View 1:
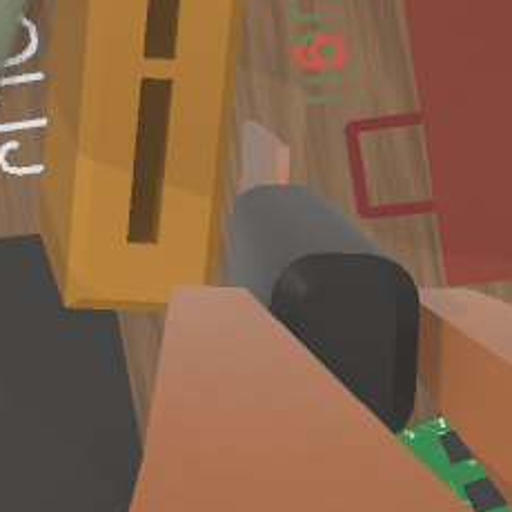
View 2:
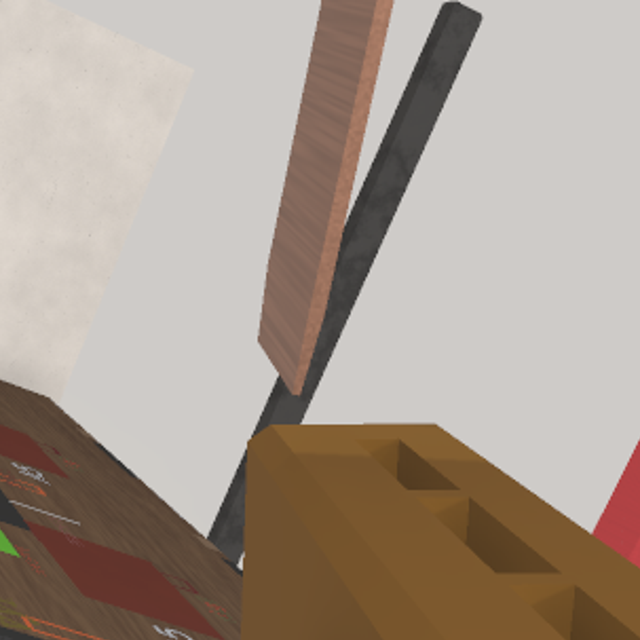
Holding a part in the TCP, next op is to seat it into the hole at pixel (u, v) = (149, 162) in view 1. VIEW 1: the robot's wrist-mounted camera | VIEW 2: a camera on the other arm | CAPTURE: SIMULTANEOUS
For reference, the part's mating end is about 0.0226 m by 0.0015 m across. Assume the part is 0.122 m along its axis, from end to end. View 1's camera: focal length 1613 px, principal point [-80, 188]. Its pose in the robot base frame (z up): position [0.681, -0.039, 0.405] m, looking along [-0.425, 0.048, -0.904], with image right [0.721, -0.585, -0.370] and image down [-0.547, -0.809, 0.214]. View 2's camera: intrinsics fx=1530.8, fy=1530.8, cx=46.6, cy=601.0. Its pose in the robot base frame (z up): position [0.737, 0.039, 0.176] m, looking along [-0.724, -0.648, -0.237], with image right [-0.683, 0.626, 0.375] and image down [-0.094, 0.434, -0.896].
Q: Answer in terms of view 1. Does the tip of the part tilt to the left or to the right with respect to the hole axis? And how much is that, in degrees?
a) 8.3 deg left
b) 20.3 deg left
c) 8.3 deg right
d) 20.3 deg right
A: c
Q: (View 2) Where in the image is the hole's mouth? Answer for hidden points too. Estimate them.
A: [403, 462]
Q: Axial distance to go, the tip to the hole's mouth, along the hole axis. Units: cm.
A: 0.94 cm
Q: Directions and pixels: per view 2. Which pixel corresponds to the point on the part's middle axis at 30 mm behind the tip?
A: [343, 53]
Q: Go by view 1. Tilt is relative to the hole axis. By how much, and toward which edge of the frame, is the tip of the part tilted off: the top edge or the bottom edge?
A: 7.3° toward the bottom edge
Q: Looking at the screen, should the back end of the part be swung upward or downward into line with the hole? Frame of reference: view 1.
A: downward
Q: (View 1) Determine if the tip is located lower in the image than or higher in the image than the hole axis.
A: Lower
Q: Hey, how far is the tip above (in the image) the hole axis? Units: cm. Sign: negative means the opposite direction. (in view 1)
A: -0.27
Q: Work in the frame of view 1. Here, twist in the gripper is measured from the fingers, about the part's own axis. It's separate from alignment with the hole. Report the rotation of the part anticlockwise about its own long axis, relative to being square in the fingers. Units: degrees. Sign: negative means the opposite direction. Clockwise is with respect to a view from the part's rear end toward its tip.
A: -0.5
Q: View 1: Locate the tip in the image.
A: [242, 192]
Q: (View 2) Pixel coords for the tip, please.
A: [277, 366]
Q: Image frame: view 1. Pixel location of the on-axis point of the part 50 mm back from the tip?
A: [269, 234]
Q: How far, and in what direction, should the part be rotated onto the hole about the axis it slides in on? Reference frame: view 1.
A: 2.5 degrees clockwise
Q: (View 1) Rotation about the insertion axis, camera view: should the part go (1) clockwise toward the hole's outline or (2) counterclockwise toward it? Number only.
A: 1
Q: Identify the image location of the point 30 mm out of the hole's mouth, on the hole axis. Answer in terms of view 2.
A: [422, 152]
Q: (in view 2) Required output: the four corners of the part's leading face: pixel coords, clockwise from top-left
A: [257, 341], [264, 342], [299, 395], [292, 394]
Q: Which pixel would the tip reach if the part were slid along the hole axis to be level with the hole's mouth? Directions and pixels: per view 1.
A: [230, 179]
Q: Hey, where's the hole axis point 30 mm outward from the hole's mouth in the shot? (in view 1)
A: [182, 208]
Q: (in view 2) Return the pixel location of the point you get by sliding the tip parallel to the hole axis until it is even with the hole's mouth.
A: [273, 459]
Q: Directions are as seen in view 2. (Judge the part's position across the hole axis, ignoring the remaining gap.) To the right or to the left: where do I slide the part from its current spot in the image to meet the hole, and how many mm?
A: To the right, 12.9 mm
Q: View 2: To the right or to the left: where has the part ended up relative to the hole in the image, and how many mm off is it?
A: To the left, 12.9 mm
